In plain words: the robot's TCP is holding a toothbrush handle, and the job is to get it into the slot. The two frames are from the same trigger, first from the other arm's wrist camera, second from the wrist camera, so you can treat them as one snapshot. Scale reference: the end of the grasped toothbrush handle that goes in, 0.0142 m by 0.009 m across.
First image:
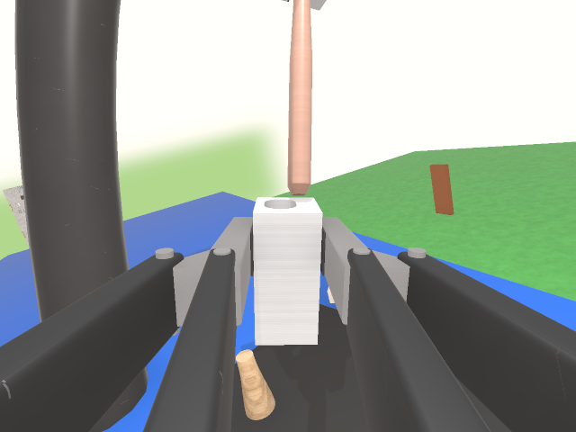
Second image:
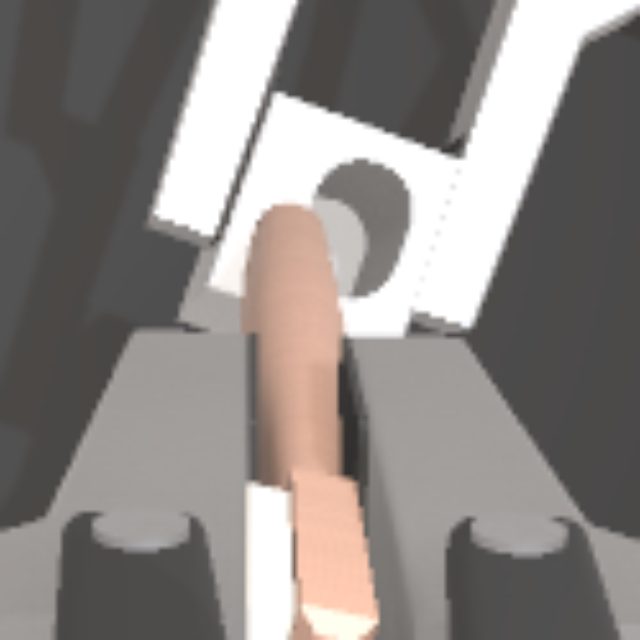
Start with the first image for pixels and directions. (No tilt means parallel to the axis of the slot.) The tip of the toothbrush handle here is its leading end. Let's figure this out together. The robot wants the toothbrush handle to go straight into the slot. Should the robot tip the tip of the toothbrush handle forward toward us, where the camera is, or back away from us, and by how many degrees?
Back away from us, 17 degrees.
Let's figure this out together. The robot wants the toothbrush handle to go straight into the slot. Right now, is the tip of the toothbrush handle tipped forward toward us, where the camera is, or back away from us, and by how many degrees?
Forward toward us, 17 degrees.
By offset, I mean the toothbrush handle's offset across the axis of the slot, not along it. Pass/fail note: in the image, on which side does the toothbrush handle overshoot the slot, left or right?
Right
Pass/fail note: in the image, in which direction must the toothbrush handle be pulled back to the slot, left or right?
Left
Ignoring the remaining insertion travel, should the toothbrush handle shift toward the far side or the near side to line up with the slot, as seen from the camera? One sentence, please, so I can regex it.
It should shift toward the near side.
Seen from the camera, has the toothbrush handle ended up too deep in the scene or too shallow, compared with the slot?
Too deep
